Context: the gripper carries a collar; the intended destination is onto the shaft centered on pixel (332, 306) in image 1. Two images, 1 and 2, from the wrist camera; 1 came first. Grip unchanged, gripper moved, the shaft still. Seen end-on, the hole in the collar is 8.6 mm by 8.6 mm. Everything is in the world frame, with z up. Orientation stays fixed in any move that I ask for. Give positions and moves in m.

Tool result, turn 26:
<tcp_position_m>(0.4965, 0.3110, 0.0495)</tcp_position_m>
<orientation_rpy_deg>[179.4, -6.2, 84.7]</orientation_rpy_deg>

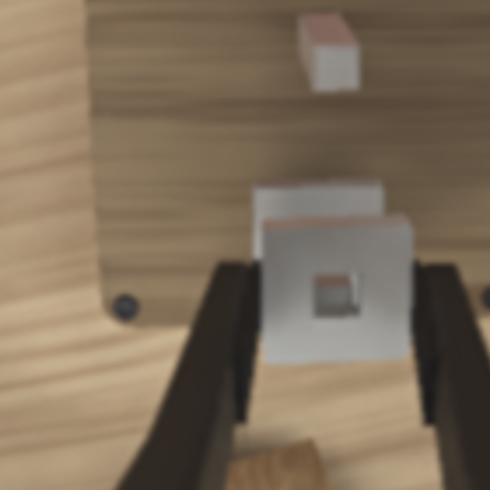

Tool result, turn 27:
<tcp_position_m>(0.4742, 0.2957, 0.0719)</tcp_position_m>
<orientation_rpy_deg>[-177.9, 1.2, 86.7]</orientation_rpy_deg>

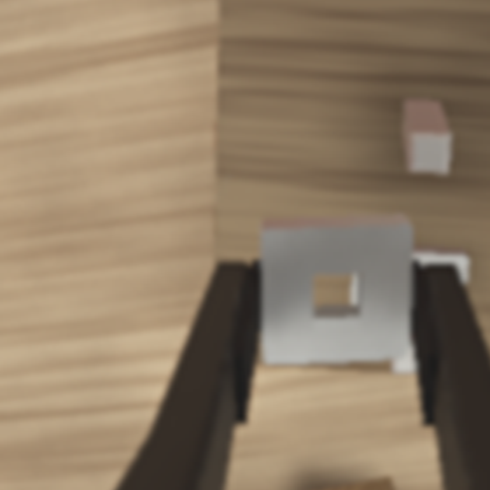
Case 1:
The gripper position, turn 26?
(0.4965, 0.3110, 0.0495)
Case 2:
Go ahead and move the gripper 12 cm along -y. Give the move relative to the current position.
(0.0000, -0.1200, 0.0000)
